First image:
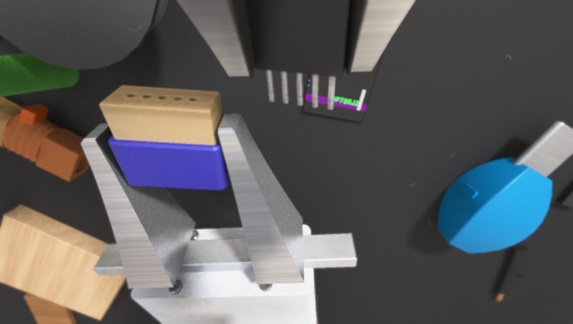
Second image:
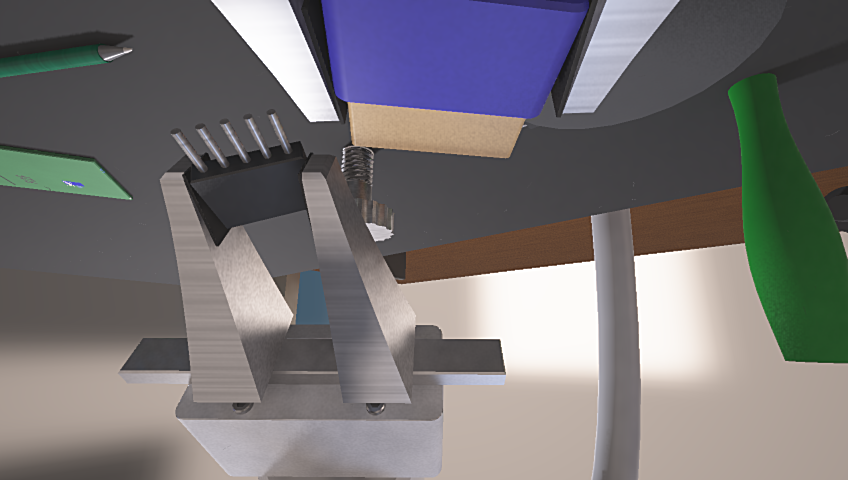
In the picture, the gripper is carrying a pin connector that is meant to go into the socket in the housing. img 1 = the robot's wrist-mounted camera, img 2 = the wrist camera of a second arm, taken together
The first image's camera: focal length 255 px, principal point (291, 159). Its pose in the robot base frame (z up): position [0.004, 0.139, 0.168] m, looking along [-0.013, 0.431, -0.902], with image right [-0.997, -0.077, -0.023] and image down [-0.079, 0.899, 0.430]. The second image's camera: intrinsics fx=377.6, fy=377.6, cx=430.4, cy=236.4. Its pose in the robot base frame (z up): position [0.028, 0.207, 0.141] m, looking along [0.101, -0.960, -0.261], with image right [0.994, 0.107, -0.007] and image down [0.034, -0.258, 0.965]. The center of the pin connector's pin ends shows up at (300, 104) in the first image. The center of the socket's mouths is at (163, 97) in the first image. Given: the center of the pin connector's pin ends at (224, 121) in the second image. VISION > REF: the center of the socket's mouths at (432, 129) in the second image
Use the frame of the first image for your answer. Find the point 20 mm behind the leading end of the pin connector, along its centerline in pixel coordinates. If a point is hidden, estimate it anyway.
(297, 4)
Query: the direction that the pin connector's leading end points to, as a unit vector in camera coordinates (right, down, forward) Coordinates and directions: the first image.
[0.05, 0.73, 0.68]
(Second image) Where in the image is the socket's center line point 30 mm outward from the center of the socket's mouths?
(418, 227)
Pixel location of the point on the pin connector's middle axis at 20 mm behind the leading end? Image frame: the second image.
(271, 202)
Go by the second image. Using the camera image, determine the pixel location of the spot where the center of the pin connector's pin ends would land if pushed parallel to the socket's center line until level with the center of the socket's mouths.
(221, 116)
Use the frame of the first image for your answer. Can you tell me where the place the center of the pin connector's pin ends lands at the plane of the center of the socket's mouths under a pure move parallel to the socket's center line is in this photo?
(299, 108)
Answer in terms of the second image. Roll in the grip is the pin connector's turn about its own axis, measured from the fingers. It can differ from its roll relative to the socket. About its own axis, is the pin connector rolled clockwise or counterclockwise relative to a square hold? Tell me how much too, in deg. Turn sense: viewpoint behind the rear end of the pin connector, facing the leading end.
Clockwise, 17.8°
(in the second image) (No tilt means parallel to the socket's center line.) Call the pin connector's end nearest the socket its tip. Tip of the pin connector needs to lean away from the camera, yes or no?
No
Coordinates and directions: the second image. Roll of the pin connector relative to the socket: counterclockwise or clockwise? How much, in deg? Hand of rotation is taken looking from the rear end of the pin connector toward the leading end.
Clockwise, 18.0°
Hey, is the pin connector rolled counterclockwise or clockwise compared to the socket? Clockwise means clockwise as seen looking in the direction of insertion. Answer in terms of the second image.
Clockwise
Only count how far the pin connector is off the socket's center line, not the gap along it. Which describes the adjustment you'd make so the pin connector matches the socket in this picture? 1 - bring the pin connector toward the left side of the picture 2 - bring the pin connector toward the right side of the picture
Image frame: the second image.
2
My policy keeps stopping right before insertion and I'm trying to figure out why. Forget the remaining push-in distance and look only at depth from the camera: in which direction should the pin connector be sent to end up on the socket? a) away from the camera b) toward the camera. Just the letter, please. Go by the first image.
a
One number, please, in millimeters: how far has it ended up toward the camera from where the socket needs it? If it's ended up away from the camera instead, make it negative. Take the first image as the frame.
+8.0 mm
